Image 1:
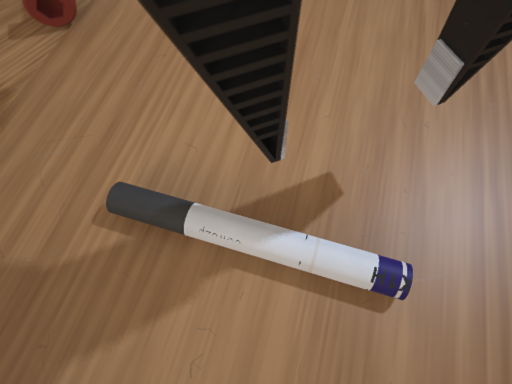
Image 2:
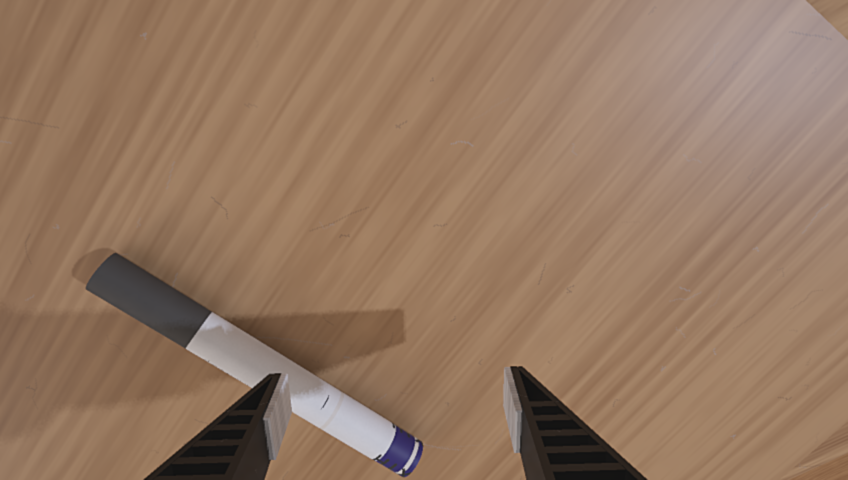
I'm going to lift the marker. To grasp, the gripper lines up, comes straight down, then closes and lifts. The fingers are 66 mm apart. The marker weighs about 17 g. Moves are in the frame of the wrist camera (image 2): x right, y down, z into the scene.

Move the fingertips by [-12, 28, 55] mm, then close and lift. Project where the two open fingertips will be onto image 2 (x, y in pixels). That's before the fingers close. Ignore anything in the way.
[293, 423] and [454, 418]

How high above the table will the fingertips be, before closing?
5 mm

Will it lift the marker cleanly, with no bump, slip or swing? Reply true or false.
true
